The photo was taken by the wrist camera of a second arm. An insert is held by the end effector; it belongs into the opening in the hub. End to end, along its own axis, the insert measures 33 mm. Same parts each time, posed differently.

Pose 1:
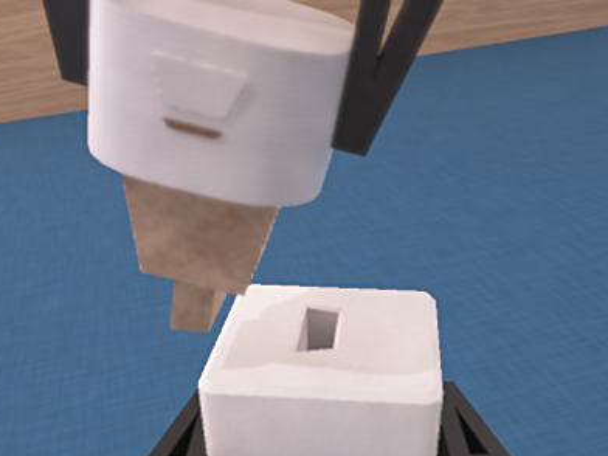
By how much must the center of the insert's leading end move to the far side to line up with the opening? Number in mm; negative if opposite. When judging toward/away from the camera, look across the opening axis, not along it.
7
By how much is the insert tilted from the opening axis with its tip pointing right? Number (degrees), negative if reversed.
-12
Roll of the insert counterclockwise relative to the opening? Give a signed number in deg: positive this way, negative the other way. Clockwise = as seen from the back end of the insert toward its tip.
0
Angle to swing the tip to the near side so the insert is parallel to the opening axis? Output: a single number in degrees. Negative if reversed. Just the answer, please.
3
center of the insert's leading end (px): [201, 309]

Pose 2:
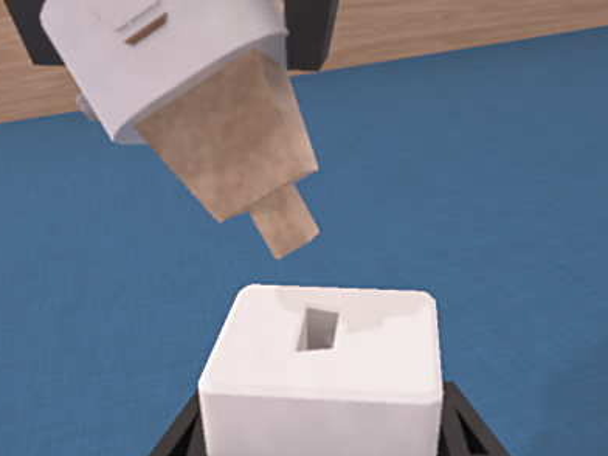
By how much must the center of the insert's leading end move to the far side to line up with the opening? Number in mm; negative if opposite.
2
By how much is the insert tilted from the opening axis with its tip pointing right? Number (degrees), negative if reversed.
29
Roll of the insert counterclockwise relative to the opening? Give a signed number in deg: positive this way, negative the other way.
3
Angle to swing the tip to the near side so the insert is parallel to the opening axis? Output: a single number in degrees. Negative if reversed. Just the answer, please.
-20
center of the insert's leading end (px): [300, 244]

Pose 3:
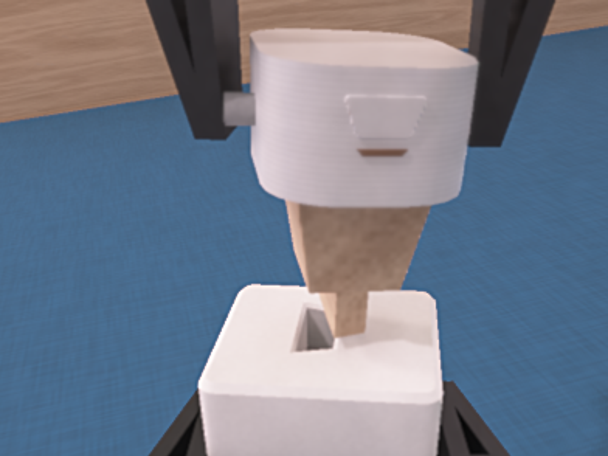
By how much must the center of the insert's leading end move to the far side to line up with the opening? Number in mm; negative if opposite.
1
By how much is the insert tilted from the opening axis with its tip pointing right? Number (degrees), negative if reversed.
-3
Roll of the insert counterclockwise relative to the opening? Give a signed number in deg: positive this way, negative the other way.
15
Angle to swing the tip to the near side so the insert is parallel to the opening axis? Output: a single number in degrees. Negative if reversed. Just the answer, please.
-1
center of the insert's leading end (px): [341, 316]

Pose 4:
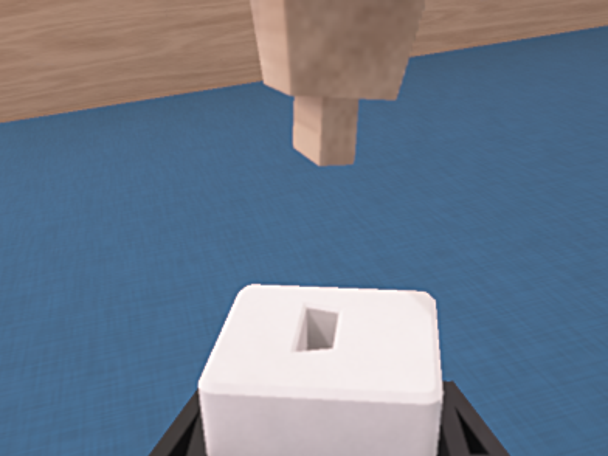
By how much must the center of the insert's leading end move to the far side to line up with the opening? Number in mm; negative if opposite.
2
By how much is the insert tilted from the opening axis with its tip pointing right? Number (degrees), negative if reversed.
-4
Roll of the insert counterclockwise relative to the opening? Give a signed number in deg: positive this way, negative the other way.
21
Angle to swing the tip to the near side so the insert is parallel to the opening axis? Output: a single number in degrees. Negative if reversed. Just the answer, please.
-7
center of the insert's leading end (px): [323, 156]

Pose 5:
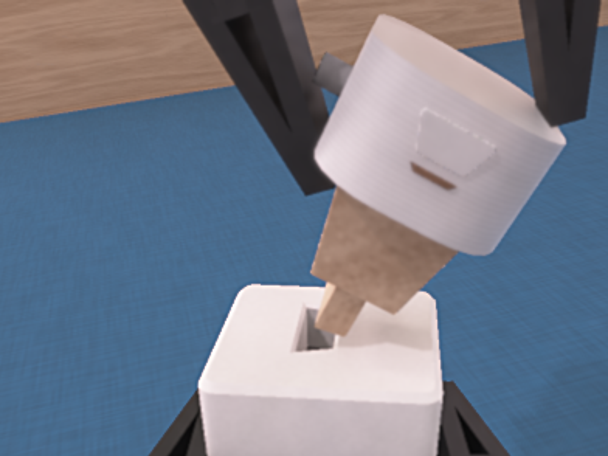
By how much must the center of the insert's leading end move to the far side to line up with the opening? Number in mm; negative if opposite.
1
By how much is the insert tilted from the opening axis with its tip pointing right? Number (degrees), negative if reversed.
-26
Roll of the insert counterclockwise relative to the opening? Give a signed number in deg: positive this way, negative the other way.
-2
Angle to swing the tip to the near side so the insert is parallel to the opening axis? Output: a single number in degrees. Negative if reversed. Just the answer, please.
3
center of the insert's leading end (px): [334, 312]
